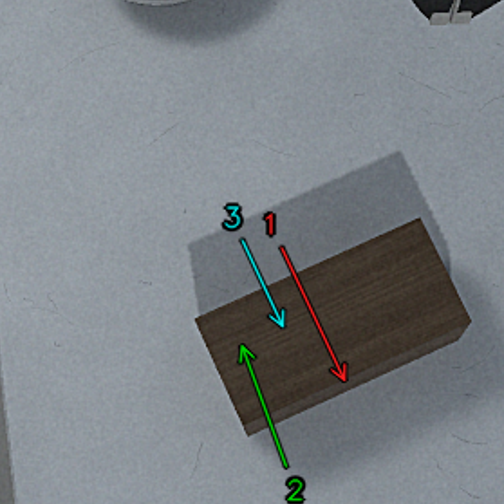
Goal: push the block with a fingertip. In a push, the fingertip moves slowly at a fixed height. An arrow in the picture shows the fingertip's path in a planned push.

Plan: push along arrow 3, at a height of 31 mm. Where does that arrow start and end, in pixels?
From (242, 240) to (282, 326)

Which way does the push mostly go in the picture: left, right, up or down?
down

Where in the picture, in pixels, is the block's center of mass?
(331, 330)

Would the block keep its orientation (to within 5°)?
No.
